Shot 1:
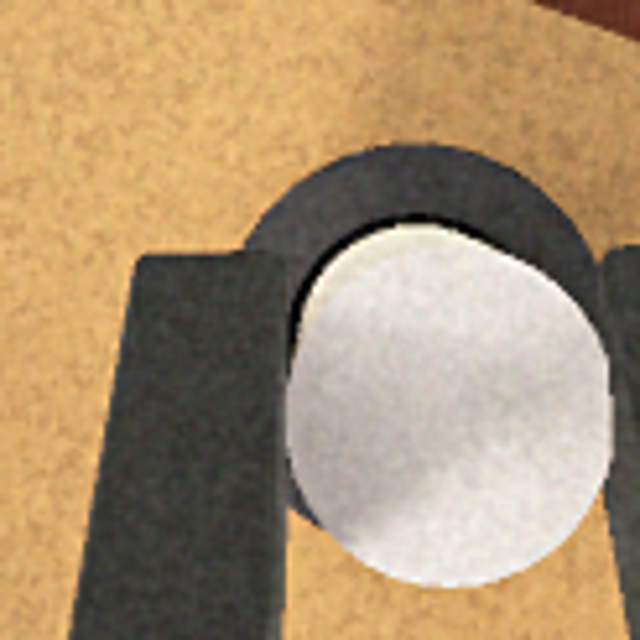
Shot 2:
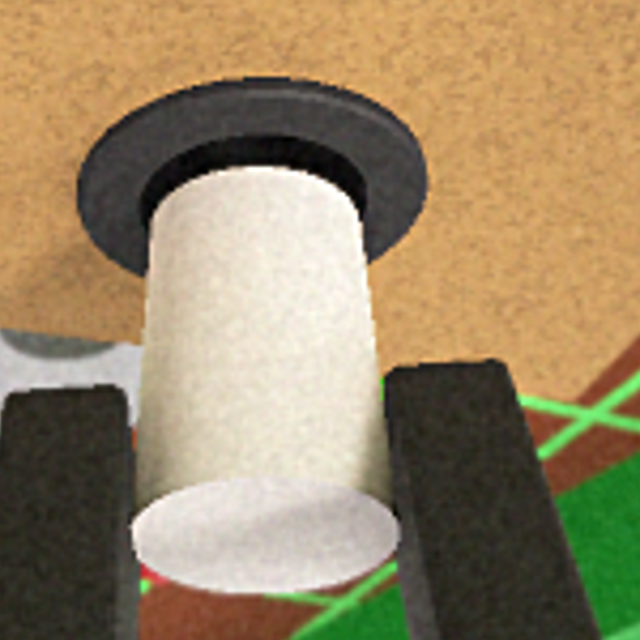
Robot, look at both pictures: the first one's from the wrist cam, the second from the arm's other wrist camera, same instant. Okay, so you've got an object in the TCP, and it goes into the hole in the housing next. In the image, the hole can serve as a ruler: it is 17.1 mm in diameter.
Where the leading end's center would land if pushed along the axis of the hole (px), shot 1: [416, 343]
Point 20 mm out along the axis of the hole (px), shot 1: [428, 398]

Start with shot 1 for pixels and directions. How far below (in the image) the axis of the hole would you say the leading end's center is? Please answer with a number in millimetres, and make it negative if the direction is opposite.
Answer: 0
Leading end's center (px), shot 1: [417, 347]
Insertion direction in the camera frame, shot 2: [-0.05, -0.75, 0.66]
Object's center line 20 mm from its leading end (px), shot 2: [262, 482]
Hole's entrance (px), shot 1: [416, 347]

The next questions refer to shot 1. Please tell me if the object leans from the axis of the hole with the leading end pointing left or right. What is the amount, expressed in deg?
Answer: Left, 2°

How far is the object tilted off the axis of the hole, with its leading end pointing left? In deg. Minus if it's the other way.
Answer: 2
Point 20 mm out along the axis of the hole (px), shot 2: [272, 452]
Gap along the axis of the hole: 2 mm
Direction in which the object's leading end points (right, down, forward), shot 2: [-0.01, -0.75, 0.66]
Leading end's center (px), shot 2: [255, 229]
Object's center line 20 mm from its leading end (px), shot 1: [444, 401]
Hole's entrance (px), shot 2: [253, 205]
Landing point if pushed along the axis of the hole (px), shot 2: [253, 207]
